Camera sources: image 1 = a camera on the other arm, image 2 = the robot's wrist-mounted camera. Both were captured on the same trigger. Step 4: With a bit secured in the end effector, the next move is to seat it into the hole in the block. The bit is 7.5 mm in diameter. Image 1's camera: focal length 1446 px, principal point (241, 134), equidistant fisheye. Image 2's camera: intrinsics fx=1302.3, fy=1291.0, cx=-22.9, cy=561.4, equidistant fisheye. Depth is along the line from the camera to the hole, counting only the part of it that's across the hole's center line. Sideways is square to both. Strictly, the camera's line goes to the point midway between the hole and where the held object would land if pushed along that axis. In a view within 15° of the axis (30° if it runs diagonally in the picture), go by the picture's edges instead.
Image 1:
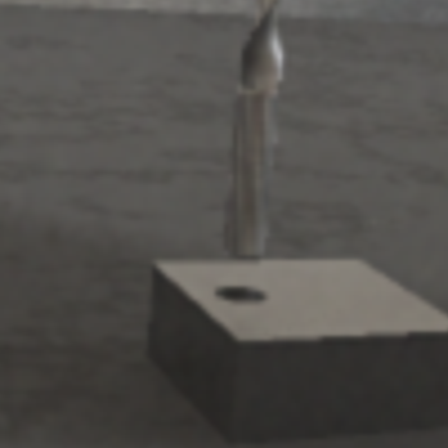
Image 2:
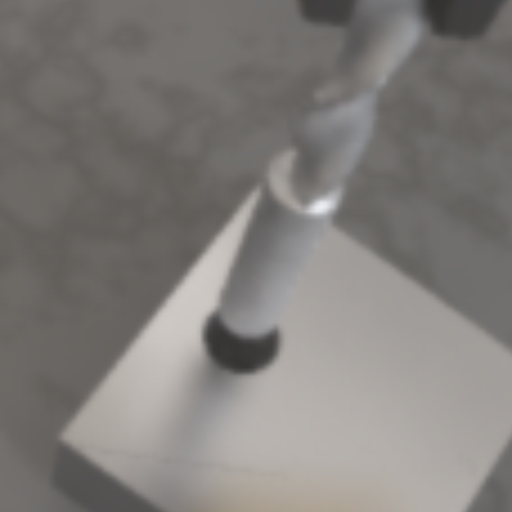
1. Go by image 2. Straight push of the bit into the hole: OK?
Yes. It's lined up and straight, so push it straight in.
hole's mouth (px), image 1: (241, 294)
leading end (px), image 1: (242, 254)
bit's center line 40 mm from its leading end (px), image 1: (263, 38)
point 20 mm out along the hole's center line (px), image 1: (251, 190)
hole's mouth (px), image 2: (241, 337)
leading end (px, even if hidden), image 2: (247, 310)
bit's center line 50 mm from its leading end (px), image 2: (357, 63)
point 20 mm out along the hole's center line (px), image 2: (275, 264)
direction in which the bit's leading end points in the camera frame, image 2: [0.00, 0.24, 0.97]
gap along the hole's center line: 8 mm
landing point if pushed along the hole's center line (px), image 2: (235, 337)
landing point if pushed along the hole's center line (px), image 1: (238, 295)

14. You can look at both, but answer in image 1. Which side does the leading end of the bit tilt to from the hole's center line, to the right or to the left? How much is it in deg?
0 deg
